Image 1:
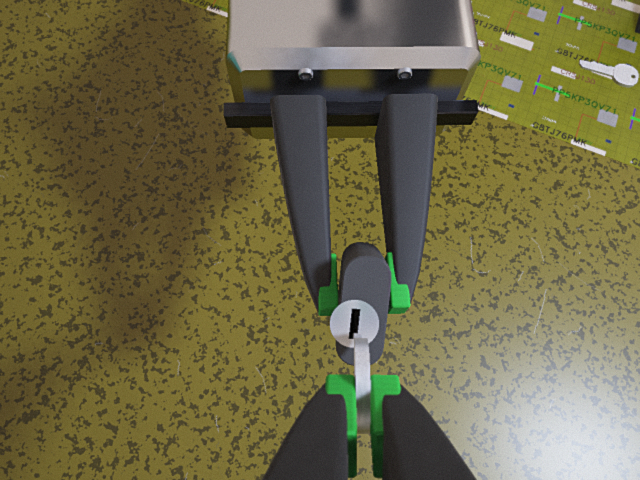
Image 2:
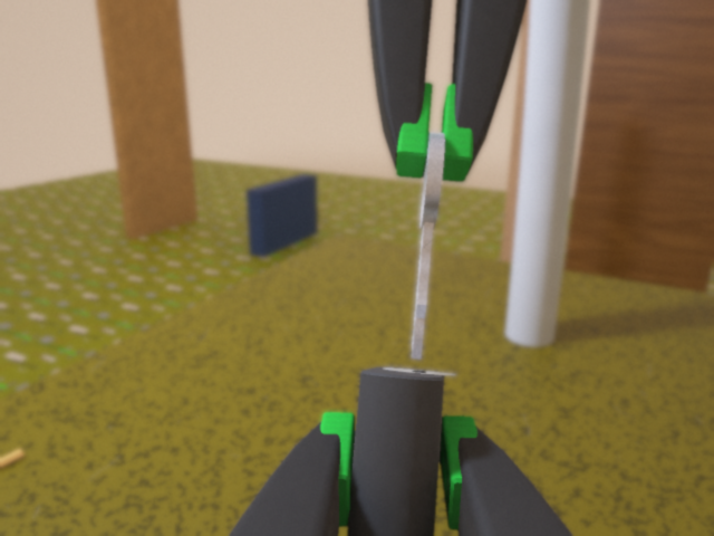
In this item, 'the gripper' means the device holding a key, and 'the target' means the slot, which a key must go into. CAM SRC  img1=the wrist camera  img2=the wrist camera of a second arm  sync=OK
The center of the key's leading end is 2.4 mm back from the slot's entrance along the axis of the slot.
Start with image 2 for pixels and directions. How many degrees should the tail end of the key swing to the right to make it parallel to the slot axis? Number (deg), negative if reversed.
-1
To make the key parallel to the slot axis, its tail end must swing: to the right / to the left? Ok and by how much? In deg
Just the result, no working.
1° left
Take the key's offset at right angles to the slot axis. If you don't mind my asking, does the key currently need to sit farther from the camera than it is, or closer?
closer
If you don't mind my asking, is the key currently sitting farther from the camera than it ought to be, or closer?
farther
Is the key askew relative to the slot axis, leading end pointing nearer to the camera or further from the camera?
further
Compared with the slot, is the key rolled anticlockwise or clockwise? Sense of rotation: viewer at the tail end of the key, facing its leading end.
anticlockwise
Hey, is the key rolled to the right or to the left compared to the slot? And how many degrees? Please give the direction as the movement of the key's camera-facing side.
6° right
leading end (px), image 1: (357,337)
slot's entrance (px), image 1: (354,323)
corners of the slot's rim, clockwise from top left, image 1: (351,308), (360,309), (357,339), (348,338)
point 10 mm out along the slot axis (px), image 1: (355,334)
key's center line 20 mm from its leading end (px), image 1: (359,359)
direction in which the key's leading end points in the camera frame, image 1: [0.02, -0.08, 1.00]
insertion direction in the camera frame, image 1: [0.01, -0.12, 0.99]
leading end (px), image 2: (416,358)
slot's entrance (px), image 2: (419,371)
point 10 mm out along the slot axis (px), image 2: (422,321)
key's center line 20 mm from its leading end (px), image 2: (424,262)
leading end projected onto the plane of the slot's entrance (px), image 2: (415,370)
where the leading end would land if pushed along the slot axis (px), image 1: (356,335)
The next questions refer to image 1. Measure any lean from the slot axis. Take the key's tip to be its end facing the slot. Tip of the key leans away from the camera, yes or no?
Yes
